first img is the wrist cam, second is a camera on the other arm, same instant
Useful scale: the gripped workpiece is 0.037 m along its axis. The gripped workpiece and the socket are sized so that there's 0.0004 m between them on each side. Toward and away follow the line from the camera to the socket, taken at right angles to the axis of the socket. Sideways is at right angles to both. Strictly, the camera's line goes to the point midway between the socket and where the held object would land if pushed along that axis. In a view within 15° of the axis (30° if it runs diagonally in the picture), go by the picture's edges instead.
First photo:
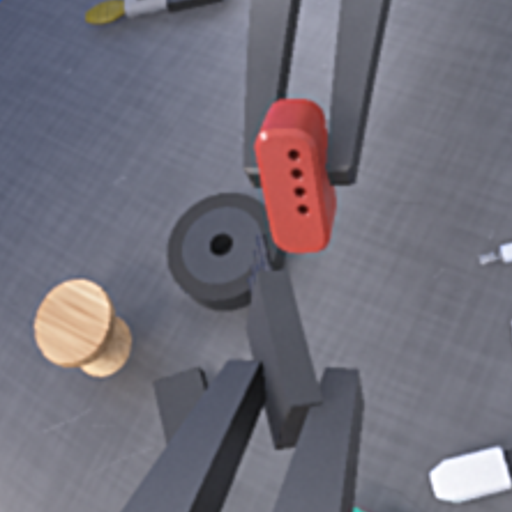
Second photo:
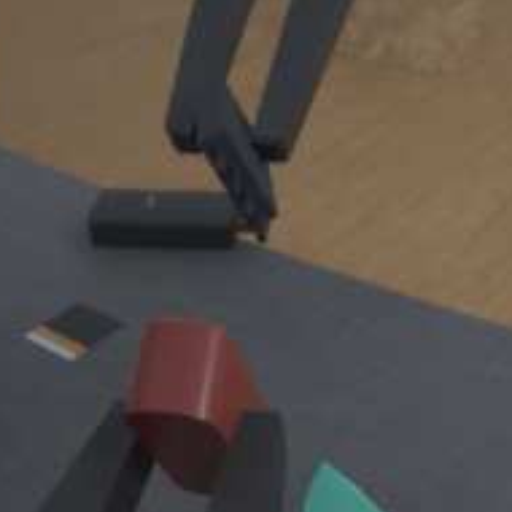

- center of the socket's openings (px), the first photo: (298, 183)
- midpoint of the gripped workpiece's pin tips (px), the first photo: (256, 258)
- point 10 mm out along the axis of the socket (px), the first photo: (291, 208)
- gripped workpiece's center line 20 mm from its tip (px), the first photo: (276, 344)
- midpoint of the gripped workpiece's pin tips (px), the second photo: (242, 207)
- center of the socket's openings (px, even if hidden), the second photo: (192, 358)
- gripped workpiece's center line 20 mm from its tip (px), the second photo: (235, 156)
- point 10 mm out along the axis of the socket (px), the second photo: (202, 305)
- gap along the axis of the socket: 30 mm
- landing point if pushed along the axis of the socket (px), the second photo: (213, 355)
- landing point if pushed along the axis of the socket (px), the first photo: (281, 179)
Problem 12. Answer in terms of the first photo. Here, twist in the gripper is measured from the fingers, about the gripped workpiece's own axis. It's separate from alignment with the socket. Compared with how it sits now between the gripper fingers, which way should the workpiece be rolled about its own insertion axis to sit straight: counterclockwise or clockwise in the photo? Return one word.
counterclockwise
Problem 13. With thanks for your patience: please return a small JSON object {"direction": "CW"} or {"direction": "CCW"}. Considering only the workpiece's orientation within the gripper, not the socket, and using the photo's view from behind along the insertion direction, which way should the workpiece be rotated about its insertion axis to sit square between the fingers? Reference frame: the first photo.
{"direction": "CCW"}
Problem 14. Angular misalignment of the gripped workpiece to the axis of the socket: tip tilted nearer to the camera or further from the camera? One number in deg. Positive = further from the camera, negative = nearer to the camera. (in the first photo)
-13
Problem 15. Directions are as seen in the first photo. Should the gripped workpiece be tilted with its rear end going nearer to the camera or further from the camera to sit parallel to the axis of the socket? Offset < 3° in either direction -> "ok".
nearer
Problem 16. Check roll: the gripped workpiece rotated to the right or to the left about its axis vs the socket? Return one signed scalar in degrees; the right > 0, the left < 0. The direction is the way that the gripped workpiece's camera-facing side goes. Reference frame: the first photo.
18
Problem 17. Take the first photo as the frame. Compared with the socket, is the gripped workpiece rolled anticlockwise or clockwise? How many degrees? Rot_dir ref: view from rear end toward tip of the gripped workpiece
clockwise, 18°
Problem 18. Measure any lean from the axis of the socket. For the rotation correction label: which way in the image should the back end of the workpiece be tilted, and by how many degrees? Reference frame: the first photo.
Left, 24°
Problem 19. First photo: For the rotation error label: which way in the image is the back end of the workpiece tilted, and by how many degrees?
Right, 24°
